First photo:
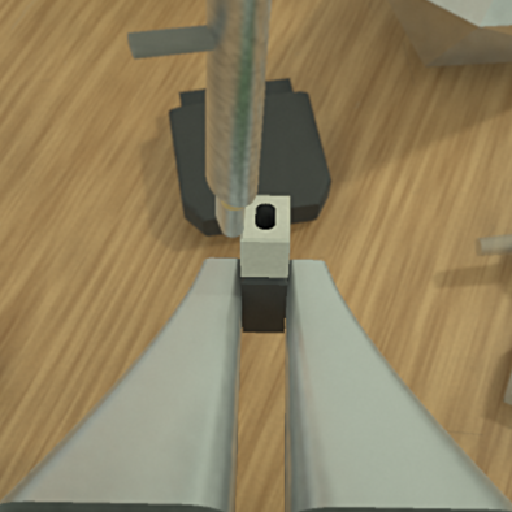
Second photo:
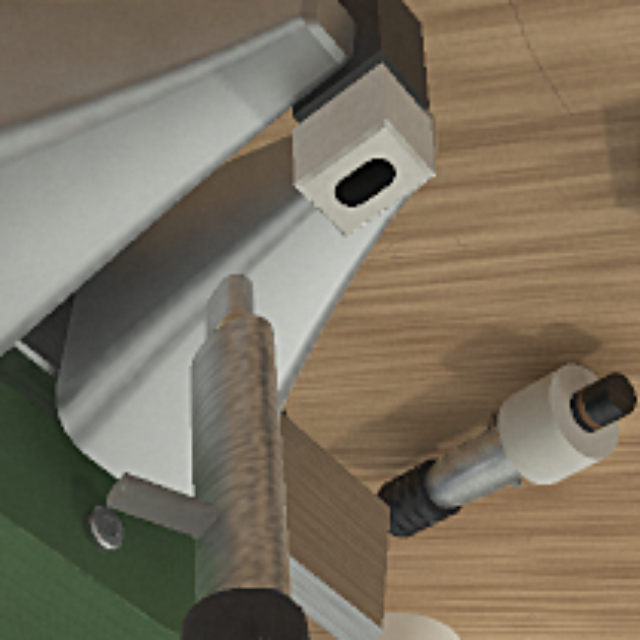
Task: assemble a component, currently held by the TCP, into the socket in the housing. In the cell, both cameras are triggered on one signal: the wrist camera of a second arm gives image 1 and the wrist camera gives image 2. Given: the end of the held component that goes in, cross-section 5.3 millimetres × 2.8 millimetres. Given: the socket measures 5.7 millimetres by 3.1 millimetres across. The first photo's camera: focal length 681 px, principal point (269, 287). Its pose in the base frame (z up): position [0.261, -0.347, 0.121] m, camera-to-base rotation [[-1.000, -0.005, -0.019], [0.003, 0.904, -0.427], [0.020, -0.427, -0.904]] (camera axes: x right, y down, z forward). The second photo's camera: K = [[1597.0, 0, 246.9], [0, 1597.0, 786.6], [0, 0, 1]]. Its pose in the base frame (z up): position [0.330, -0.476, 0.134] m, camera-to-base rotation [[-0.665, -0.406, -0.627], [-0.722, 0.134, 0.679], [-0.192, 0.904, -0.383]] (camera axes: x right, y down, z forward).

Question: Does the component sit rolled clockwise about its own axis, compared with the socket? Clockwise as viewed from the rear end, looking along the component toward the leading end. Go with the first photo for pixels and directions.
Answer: no
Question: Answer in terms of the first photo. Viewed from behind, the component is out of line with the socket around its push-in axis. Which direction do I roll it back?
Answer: Clockwise
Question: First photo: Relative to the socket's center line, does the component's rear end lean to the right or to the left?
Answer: right
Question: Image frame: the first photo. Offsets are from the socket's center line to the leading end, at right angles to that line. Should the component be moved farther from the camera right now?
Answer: Yes
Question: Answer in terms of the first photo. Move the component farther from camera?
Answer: Yes
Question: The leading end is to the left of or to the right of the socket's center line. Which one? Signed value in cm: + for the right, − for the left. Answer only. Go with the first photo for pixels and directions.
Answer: -0.48
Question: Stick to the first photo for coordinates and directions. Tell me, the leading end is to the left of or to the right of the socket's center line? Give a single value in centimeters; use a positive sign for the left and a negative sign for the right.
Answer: 0.48
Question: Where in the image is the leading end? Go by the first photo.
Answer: (229, 222)
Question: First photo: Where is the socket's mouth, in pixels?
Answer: (265, 216)
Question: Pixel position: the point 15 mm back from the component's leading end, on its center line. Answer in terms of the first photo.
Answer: (233, 122)
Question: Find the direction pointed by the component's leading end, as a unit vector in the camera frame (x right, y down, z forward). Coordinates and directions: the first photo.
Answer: [-0.07, 0.65, 0.76]
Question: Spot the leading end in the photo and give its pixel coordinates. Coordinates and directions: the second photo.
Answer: (228, 296)
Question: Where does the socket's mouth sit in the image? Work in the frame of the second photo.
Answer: (365, 182)
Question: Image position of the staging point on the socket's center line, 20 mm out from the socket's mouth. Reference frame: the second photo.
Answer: (374, 348)
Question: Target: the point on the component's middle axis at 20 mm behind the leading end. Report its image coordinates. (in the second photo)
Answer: (237, 480)
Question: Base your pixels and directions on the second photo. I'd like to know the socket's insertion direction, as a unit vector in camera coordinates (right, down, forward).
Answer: [0.00, -0.84, 0.54]
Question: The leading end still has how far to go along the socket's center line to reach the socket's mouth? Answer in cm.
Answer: 0.96 cm
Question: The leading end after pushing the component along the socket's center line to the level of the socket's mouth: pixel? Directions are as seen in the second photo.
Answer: (229, 221)
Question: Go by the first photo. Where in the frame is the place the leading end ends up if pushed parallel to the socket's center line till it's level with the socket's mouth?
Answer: (231, 273)
